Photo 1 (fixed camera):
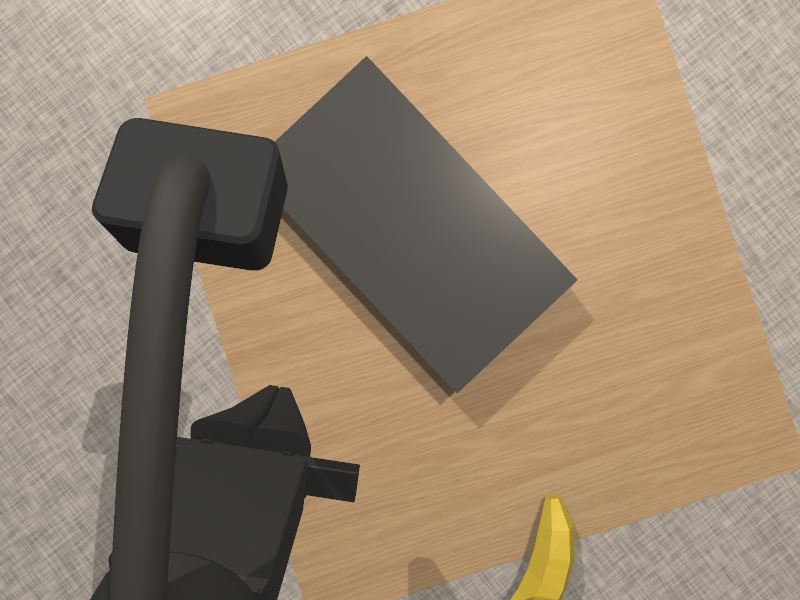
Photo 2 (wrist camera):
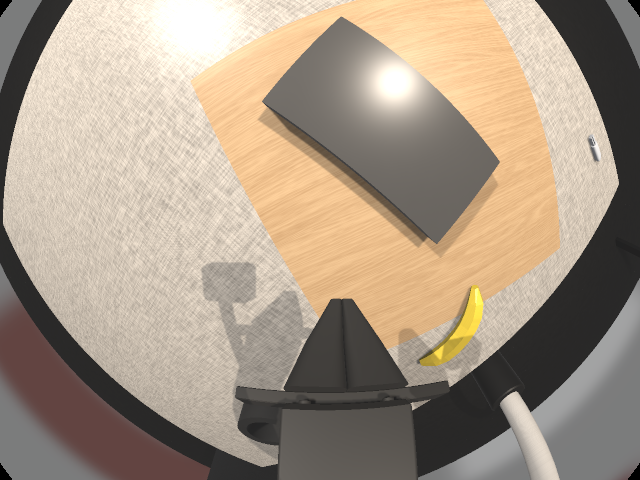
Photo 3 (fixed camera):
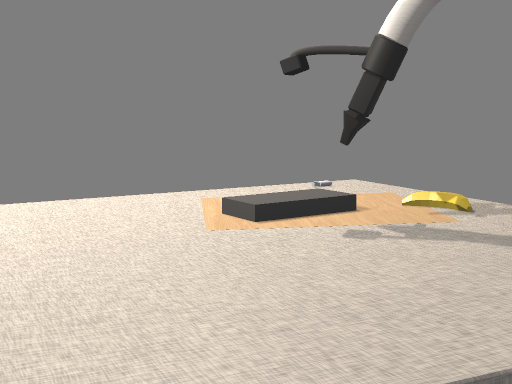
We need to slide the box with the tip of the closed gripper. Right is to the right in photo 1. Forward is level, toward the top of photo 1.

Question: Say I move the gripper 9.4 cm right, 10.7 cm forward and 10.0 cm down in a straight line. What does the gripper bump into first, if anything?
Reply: The box
